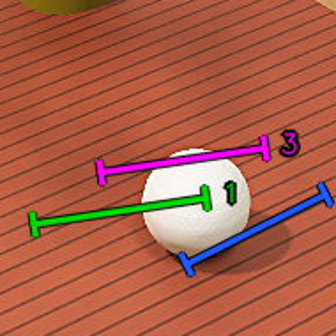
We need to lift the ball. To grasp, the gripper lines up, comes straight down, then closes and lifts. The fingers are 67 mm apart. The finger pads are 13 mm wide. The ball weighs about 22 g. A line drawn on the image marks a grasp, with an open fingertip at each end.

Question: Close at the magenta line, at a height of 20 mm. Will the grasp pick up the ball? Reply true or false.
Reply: false
